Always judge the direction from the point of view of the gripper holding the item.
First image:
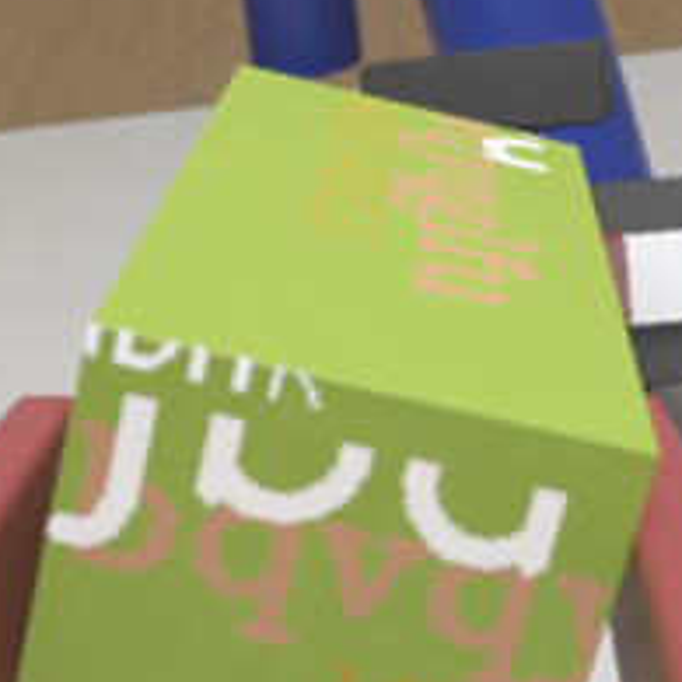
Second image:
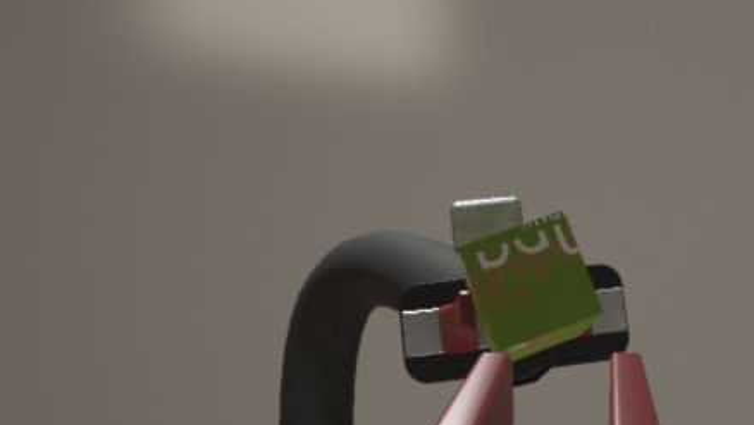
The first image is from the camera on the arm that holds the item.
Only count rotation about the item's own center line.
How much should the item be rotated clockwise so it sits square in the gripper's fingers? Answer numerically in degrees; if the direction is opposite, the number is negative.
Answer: -14
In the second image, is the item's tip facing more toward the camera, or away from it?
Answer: toward
